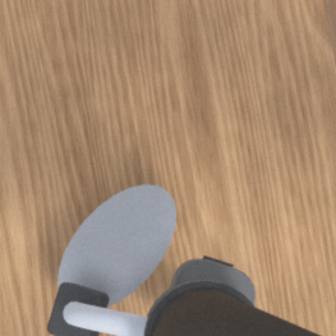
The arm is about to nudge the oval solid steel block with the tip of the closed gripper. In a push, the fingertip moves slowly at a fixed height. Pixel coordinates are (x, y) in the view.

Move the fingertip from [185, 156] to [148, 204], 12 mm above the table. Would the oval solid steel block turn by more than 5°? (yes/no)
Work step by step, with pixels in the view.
In the view, it goes mostly down.
The center of mass is at [117, 248].
The push's line passes through the center of mass.
Pushing down, through the center of mass, slides it with almost no turn.
Answer: no
